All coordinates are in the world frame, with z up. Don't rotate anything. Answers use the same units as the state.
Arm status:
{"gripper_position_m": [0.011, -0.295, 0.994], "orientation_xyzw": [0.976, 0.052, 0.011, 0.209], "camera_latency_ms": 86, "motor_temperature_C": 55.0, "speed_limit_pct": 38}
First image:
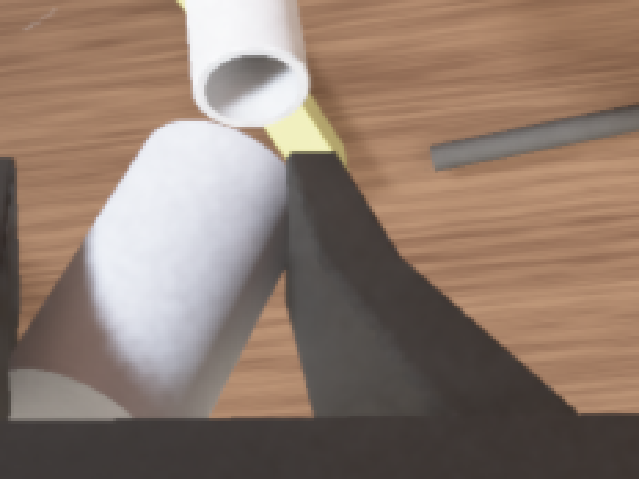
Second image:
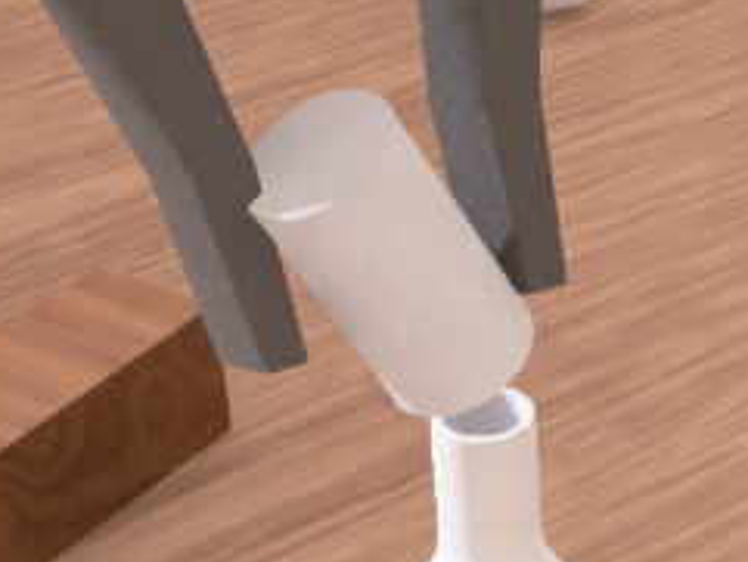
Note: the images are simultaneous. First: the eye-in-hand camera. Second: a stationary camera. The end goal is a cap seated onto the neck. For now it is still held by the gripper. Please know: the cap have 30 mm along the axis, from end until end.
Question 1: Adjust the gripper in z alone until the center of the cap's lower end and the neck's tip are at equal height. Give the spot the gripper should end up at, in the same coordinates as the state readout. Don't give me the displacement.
[0.011, -0.295, 0.984]
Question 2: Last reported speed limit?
38%
